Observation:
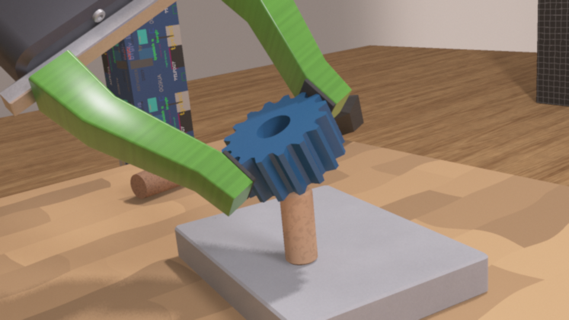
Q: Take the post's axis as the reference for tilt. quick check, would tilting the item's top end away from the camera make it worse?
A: no
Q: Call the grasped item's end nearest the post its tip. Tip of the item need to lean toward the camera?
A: Yes
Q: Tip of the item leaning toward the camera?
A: No
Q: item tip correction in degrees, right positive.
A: -20
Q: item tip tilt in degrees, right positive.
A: 20
